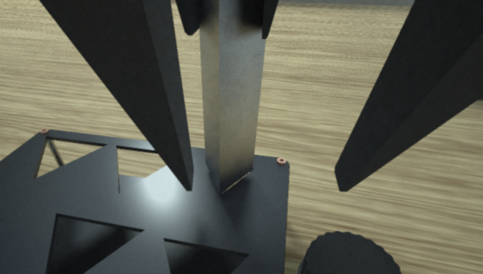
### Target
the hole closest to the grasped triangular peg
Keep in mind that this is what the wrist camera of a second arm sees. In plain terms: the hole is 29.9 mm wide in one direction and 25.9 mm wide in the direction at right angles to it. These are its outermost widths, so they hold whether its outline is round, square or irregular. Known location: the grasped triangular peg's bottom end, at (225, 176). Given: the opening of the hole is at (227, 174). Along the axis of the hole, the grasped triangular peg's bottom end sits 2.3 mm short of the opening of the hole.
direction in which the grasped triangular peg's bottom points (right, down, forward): [0.01, 0.74, 0.67]
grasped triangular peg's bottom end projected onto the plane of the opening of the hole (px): (225, 179)
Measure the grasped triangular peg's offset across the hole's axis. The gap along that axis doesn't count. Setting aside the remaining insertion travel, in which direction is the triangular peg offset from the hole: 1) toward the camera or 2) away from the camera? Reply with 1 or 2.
1
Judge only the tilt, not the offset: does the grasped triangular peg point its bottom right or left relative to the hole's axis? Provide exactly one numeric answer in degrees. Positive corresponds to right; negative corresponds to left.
0.0
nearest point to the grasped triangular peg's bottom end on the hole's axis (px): (227, 171)
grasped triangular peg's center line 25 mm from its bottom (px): (226, 140)
